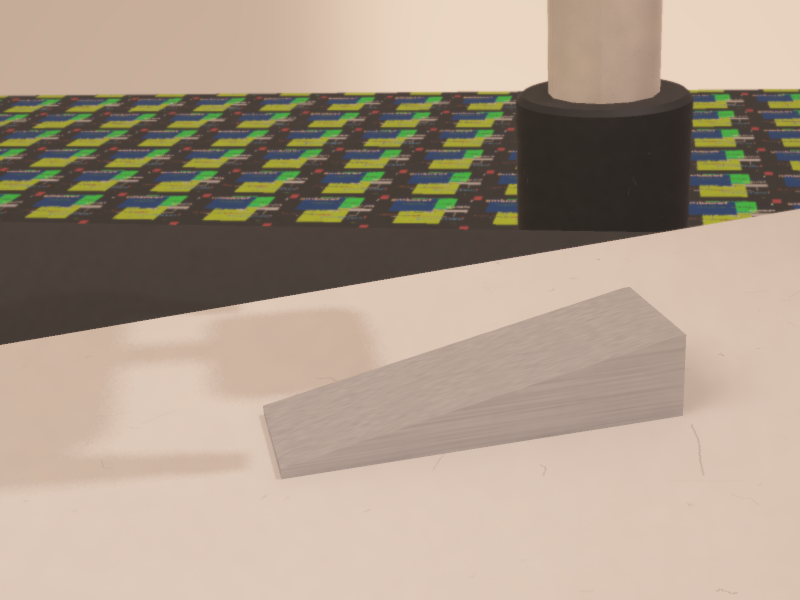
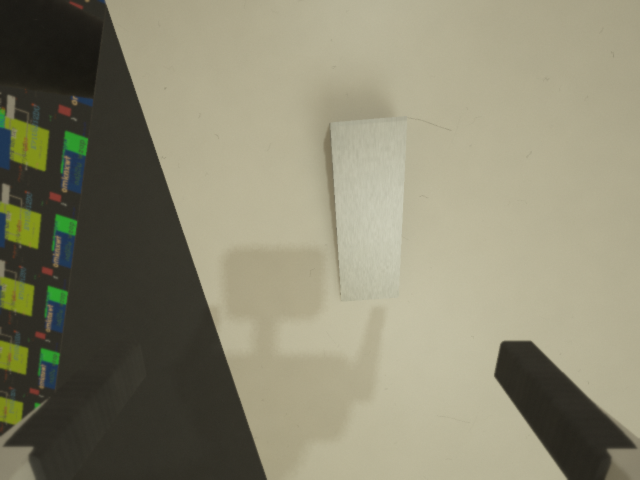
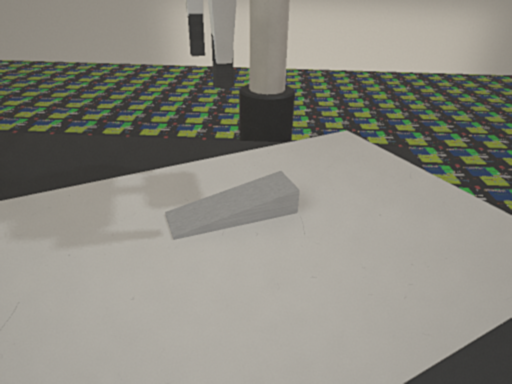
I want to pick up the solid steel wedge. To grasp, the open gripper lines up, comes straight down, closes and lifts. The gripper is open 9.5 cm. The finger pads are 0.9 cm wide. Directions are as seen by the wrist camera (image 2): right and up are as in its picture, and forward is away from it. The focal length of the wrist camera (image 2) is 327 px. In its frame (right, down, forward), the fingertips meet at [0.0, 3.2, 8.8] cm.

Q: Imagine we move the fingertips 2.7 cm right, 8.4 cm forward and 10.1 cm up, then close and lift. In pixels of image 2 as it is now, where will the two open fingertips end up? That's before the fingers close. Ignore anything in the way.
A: [281, 107] and [461, 108]

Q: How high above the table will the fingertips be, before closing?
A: 0.6 cm

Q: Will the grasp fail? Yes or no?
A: Yes
